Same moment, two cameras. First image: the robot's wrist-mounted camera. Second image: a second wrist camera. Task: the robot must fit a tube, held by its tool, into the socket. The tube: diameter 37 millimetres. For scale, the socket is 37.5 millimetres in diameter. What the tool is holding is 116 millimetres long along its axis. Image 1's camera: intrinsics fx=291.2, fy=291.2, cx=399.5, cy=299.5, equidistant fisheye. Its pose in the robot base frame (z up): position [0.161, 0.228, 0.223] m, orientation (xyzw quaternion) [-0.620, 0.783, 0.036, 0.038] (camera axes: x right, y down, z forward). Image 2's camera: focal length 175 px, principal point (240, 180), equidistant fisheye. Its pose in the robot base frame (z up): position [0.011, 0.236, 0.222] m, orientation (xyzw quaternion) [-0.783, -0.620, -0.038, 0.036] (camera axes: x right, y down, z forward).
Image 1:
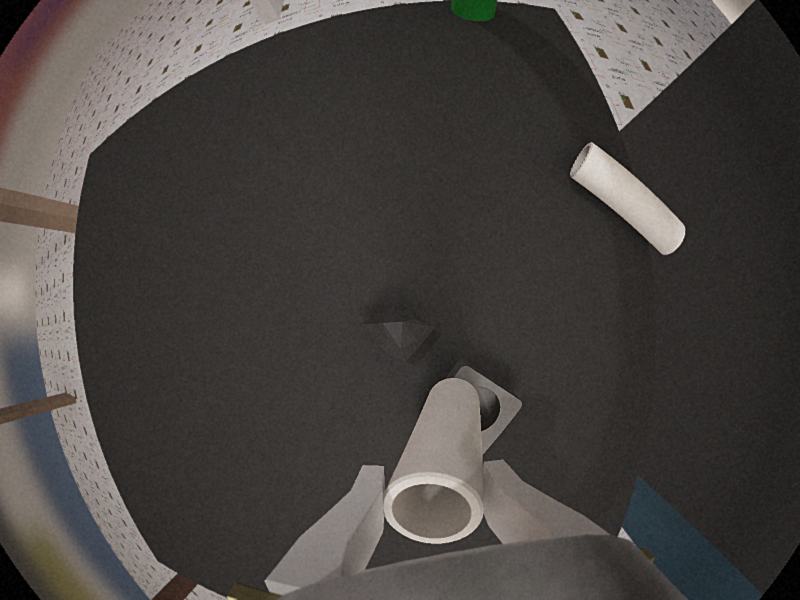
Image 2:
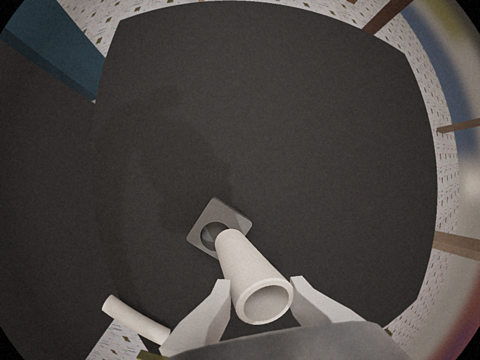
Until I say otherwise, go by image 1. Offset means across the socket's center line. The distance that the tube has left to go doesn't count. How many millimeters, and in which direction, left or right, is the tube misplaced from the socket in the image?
13.8 mm, left

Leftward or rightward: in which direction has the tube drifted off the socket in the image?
Leftward

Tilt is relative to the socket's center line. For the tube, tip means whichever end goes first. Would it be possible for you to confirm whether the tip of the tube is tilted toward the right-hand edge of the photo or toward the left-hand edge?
It is tilted toward the right-hand edge.

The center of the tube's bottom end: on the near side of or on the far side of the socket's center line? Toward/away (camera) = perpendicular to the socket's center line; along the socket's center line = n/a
Near side

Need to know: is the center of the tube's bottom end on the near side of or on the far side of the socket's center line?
Near side
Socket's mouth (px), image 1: (475, 410)
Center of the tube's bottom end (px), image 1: (453, 402)
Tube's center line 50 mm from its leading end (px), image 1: (447, 434)
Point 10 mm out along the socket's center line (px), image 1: (477, 415)
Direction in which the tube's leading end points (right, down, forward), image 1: [0.23, -0.02, 0.97]
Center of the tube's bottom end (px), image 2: (230, 243)
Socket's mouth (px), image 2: (215, 236)
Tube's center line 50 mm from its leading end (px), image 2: (240, 261)
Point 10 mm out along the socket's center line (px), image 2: (215, 239)
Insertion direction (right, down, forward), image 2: [-0.10, 0.01, 0.99]
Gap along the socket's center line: 0.36 cm
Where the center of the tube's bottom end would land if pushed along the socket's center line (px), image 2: (230, 242)
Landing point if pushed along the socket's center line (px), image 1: (452, 400)
